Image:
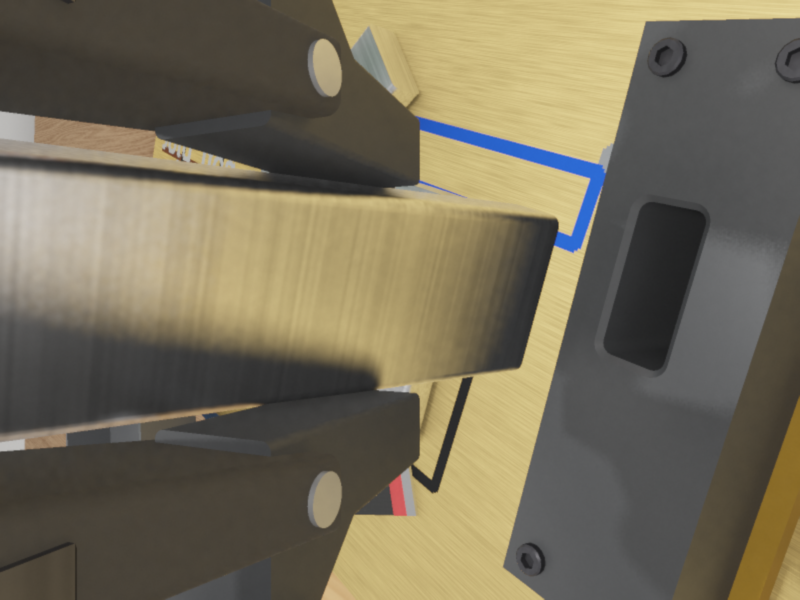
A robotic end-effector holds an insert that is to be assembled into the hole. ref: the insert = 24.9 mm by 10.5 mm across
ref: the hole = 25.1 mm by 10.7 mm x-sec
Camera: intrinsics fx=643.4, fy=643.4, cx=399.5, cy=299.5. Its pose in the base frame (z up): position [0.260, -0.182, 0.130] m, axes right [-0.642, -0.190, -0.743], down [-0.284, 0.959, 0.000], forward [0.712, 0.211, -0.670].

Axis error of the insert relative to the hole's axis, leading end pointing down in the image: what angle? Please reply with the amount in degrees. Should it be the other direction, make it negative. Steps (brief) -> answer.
Leading end at [513, 287]
50 mm back along its center line: [210, 289]
If it were straight, that would be at [213, 281]
The difference has a component of 8.4 px down in the image
At about 9.57 px/mm, that's 8.4 / 9.57 = 0.9 mm
Its tail end leans asin(0.9 / 50) = 1° that way, so its leading end points up in the image
Final answer: -1
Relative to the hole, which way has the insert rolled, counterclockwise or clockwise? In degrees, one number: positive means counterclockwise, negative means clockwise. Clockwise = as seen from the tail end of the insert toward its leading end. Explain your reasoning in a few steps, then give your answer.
Across its leading end, its midline runs from [494, 360] to [534, 209]
Matched to the hole, that would run from [496, 362] to [531, 208]
So it's rolled about 2° clockwise
Final answer: -2
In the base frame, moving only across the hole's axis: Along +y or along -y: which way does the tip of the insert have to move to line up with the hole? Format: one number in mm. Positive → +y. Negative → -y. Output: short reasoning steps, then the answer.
Move down in the image ≈ -0.7 mm, along [-0.25, 0.97, 0.00]
Move farther from the camera ≈ -14.7 mm, along [0.97, 0.25, 0.00]
y: -0.7 × 0.97 + -14.7 × 0.25 = -4.4 mm
Final answer: -4.4
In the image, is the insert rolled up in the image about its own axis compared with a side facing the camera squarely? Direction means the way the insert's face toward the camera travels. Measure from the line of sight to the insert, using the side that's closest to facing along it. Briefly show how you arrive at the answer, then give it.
Across its leading end, its midline runs from [494, 360] to [534, 209]
Square to the camera, that would run from [513, 367] to [513, 207]
So it's rolled about 18° down in the image
Final answer: no
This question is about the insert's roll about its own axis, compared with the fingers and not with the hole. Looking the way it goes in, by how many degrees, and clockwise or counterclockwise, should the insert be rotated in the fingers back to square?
It should be rotated 19° counterclockwise back to square.
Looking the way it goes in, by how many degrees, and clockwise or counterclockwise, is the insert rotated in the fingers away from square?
It's rotated 19° clockwise away from square.
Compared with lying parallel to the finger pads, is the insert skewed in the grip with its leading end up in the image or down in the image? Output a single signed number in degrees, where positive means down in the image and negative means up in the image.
-1
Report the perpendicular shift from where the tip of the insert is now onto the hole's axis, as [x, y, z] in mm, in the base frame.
[-14.1, -4.4, 0.0]
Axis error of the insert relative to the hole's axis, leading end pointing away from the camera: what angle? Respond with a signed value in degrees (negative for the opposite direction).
-1
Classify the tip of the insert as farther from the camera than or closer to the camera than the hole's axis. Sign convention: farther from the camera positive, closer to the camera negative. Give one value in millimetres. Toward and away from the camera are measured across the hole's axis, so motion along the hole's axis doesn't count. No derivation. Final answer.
14.7
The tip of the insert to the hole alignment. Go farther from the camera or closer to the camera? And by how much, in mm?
closer, 14.7 mm
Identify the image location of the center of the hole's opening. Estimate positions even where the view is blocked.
[648, 286]
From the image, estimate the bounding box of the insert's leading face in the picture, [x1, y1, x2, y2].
[471, 201, 562, 374]
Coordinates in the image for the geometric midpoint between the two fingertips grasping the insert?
[374, 289]
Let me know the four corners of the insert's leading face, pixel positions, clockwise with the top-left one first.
[508, 201], [562, 217], [519, 374], [471, 348]
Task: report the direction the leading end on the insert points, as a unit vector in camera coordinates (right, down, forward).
[0.75, -0.02, 0.66]
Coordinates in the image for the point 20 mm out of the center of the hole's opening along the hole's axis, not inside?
[575, 283]
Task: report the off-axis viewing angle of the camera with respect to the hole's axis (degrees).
27 degrees
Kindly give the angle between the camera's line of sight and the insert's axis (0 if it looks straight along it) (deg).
39 degrees
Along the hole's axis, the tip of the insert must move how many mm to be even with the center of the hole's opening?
14.3 mm
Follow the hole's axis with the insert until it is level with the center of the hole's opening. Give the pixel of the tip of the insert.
[565, 288]
